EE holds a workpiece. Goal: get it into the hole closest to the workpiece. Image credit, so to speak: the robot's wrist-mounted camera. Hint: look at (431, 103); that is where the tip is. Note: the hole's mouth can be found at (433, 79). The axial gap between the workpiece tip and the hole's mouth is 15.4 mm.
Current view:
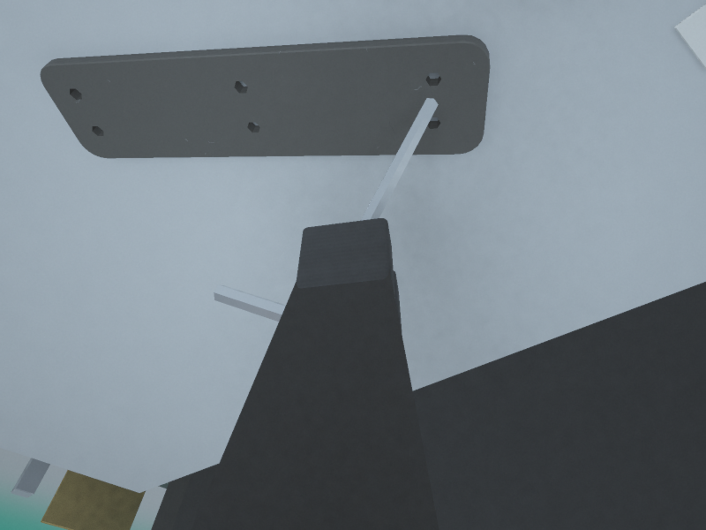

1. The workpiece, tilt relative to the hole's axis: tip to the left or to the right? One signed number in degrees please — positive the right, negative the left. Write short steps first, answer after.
Tip at (431, 103)
30 mm back along its center line: (392, 176)
If it were straight, that would be at (426, 167)
The difference has a component of 33.2 px to the left
At about 3.96 px/mm, that's 33.2 / 3.96 = 8.4 mm
Its rear end leans asin(8.4 / 30) = 16° that way, so its tip points to the right
So: +16
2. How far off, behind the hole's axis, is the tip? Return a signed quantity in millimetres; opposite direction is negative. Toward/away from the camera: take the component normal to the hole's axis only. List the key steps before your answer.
Tip at (431, 103), hole at (433, 79)
Gap along the axis ≈ 15.4 mm
Pushed straight in, it lands at (433, 76)
Its miss has a component of 2.4 px toward the viewer
Scale that way ≈ 3.09 px/mm
Offset = 2.4 / 3.09 = 0.8 mm
So: -0.8
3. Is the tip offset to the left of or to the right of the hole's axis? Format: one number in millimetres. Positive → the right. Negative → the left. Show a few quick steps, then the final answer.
Tip at (431, 103), hole at (433, 79)
Gap along the axis ≈ 15.4 mm
Pushed straight in, it lands at (433, 76)
Its miss has a component of 0.3 px to the left
Scale that way ≈ 3.26 px/mm
Offset = 0.3 / 3.26 = 0.1 mm
So: -0.1
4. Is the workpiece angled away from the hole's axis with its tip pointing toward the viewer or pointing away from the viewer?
toward
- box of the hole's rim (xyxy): [426, 72, 441, 85]
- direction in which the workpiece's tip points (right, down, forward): [0.41, -0.79, 0.46]
